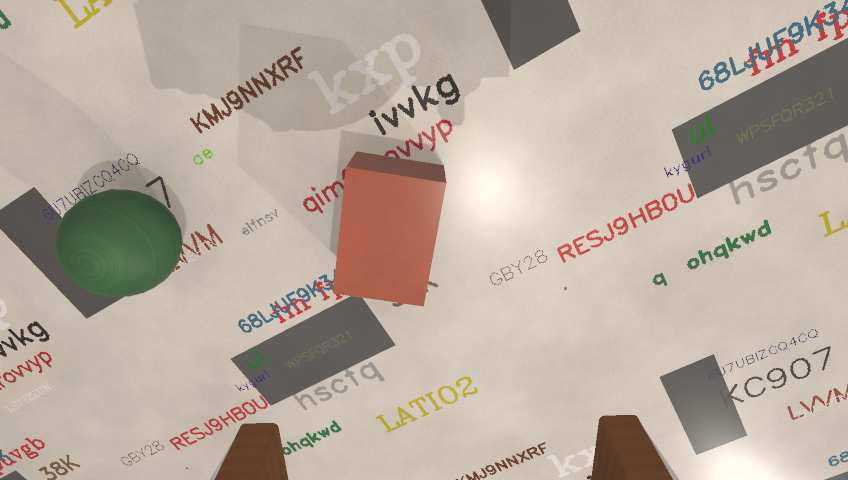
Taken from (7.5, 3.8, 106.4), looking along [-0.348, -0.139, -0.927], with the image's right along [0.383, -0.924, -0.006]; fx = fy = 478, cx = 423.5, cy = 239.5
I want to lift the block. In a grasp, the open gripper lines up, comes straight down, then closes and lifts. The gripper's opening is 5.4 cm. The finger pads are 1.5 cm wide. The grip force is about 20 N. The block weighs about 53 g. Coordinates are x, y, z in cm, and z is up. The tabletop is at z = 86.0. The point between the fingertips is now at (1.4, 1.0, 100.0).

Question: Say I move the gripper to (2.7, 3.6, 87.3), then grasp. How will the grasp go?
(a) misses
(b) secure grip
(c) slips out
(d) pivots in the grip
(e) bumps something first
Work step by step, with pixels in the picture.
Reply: Open fingertips: (319, 169) and (452, 165)
Their height above the table: 1.3 cm
Way in: clear.
The fingers overlap it by 1.6 cm from their tips.
Width at the pads: 3.8 cm
Once gripped, the pads press on it head-on.
Weight: about 53 g
Center of mass: (389, 227), 2.5 cm horizontally from the middle of where it's gripped
The pads can hold that.
Answer: b

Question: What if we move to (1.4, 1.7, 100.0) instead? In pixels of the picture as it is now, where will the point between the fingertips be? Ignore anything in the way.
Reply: (406, 446)

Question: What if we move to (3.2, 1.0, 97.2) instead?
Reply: (468, 297)
